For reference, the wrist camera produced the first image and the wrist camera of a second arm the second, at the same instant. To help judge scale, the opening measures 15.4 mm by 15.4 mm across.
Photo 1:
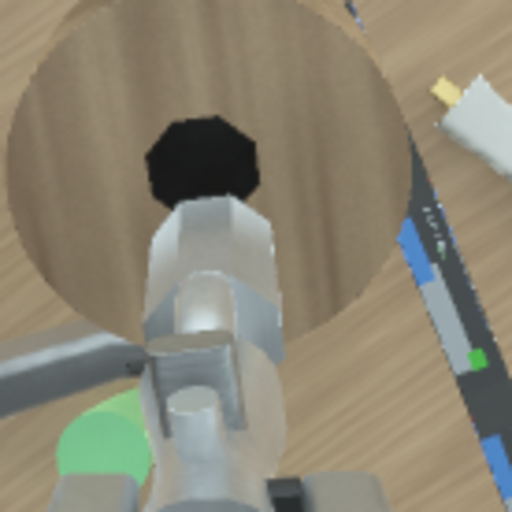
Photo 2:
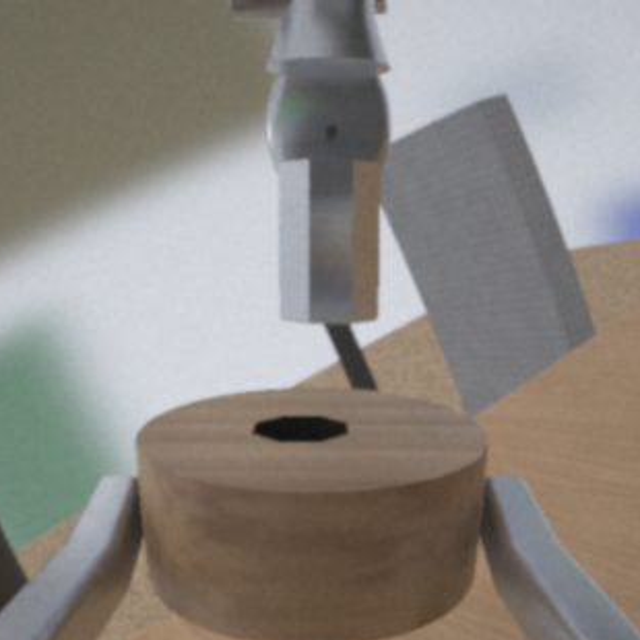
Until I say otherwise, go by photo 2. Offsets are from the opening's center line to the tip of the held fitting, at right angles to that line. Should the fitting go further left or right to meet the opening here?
left
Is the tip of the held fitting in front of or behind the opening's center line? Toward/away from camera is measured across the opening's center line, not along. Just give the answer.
behind
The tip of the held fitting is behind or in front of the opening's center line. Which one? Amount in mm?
1.1 mm behind
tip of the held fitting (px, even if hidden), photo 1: [214, 249]
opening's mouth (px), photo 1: [203, 169]
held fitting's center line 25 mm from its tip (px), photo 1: [214, 343]
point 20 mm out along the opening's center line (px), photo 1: [201, 226]
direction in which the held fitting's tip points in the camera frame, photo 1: [0.01, -0.61, 0.79]
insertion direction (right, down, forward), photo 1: [0.01, -0.61, 0.79]
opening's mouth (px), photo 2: [300, 428]
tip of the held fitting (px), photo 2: [328, 318]
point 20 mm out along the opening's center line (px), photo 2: [300, 305]
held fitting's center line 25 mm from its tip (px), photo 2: [328, 160]
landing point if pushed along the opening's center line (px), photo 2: [327, 426]
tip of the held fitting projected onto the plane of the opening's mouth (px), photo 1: [214, 197]
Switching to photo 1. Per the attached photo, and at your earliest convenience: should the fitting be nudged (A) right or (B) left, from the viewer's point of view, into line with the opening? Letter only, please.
B
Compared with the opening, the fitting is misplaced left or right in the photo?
Right
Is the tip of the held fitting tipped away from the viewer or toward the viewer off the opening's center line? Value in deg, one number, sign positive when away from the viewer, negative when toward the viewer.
0
